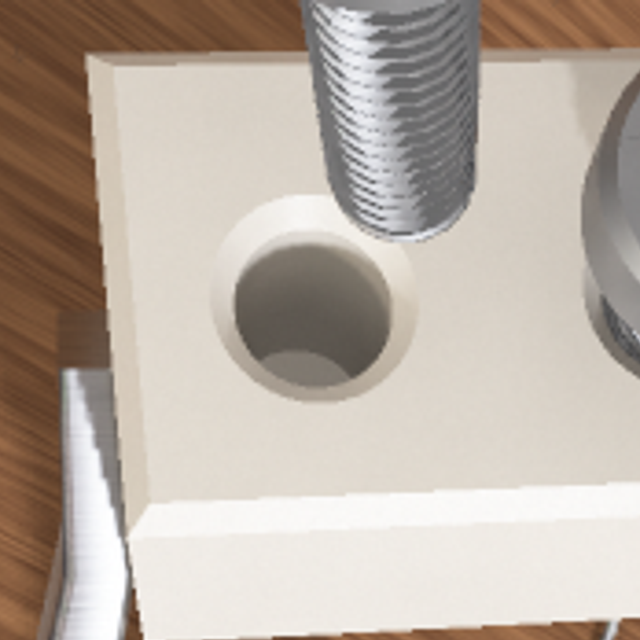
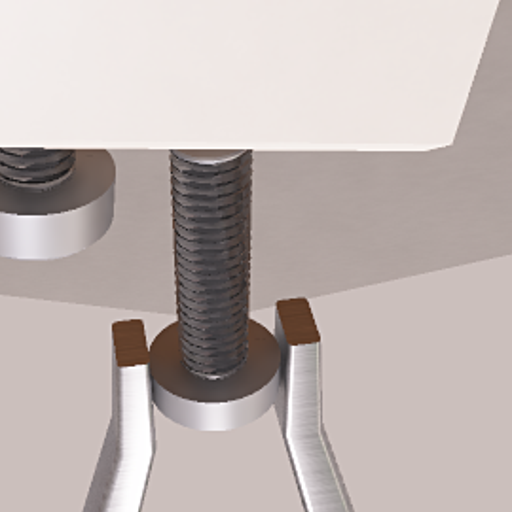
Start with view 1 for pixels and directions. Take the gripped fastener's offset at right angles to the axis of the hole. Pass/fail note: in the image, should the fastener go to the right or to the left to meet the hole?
To the left

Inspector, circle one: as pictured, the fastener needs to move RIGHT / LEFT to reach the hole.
Left

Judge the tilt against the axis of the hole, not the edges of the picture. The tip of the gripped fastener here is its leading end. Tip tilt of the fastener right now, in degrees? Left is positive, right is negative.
-7°

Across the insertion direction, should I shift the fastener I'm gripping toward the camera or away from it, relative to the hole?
I should shift it toward the camera.

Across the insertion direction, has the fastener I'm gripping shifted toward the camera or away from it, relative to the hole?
It has shifted away from the camera.
